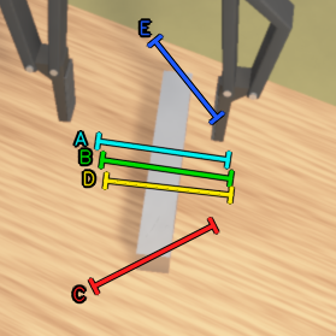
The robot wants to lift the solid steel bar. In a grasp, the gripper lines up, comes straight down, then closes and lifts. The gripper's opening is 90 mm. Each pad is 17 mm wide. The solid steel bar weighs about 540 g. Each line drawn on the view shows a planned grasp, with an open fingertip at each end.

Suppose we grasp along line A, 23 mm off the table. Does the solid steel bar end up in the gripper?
No.
